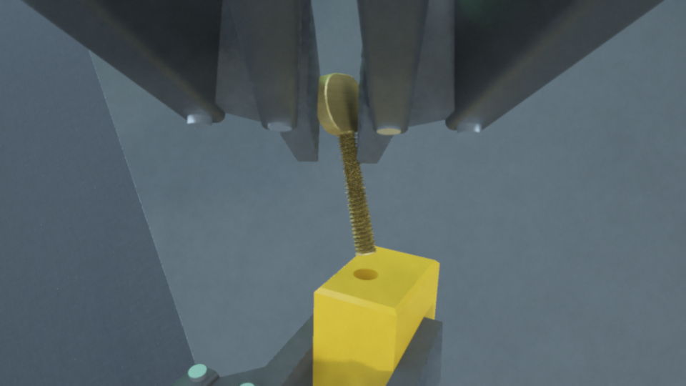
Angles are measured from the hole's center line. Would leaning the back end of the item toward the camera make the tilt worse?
No
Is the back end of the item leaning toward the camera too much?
No
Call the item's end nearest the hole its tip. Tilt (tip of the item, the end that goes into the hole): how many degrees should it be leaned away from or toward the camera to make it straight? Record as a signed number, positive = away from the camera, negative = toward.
16°
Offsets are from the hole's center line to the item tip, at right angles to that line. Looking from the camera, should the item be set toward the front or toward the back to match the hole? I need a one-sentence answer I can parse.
It should be set toward the back.
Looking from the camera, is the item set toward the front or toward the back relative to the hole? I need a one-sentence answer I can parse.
It is set toward the front.
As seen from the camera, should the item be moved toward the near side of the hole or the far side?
far
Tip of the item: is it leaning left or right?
Right.
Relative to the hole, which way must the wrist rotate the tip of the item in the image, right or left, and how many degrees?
Left, 12 degrees
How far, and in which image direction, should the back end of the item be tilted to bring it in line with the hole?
12° to the right
